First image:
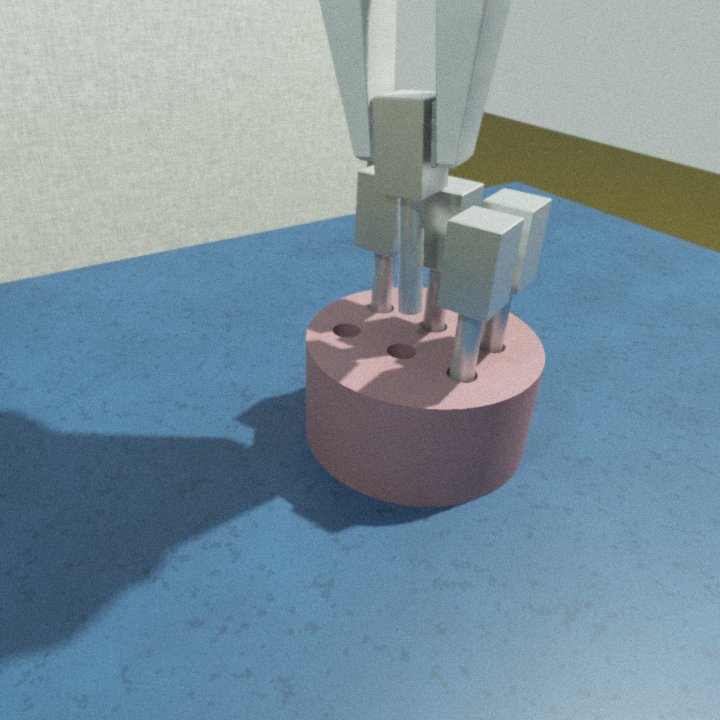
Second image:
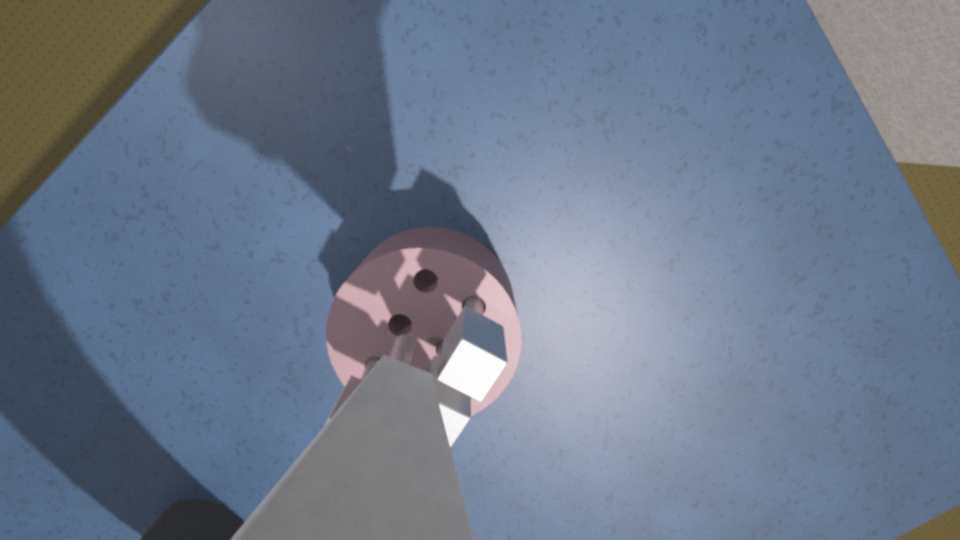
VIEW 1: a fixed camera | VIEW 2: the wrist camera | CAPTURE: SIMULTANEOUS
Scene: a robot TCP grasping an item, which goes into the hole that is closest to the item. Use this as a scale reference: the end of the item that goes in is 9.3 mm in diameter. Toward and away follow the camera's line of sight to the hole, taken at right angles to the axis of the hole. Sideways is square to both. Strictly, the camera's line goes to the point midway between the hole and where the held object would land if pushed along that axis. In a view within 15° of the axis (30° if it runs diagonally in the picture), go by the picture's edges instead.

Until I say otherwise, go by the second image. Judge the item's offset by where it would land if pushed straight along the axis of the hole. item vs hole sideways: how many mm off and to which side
5.2 mm, right

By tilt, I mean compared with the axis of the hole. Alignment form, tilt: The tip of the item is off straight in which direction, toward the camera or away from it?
The tip is off straight by 5° away from the camera.
